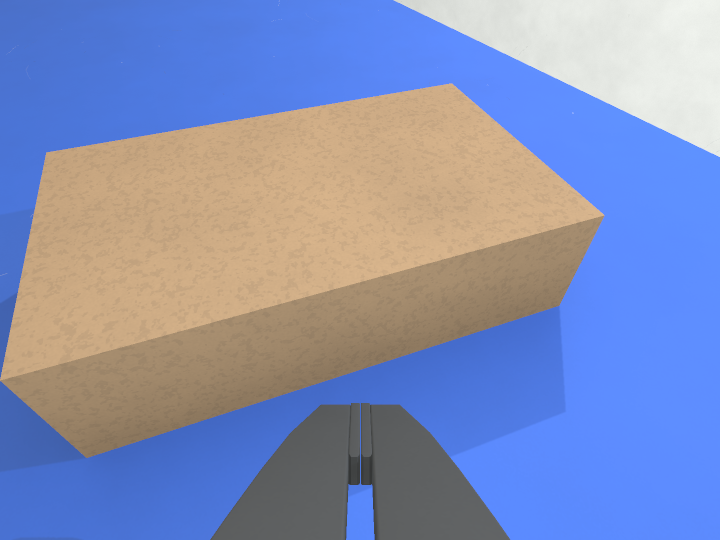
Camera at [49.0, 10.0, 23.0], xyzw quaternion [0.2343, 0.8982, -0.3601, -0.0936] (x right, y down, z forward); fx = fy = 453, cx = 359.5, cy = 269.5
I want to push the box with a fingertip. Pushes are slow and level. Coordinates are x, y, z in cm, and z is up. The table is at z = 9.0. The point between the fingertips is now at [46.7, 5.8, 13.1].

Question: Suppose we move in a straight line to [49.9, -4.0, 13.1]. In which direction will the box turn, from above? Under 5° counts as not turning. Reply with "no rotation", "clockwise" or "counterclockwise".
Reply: clockwise
